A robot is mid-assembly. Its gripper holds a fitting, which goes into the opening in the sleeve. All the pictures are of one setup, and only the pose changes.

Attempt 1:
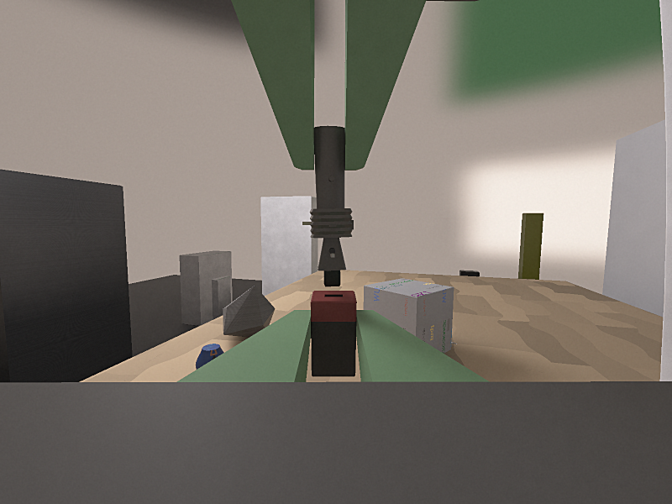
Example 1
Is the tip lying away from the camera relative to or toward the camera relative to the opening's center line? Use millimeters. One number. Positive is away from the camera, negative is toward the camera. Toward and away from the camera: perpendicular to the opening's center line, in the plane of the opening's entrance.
5.4
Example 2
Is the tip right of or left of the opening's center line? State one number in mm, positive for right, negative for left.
-0.5

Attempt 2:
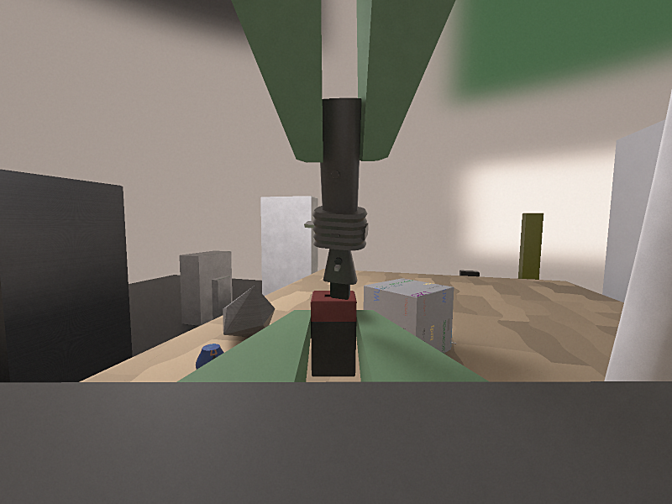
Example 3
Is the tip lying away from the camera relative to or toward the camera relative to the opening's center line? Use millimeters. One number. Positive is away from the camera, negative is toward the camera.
-11.2
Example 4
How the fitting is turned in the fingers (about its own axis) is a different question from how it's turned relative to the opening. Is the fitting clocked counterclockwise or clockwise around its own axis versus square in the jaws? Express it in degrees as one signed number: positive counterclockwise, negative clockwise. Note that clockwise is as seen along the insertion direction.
-22.8
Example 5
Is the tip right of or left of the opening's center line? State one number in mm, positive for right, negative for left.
2.3

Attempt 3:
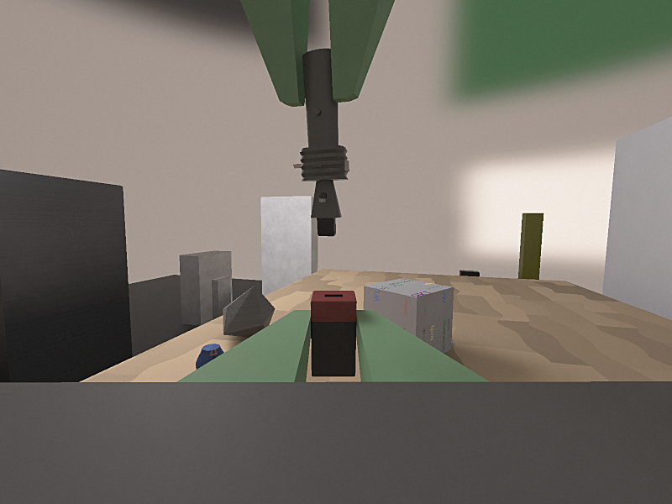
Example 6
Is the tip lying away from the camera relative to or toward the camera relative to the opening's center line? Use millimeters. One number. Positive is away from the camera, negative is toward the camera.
-0.2
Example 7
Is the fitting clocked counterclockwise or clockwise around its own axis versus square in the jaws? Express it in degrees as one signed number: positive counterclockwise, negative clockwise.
0.0
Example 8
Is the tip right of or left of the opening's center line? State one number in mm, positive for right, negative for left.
-2.4
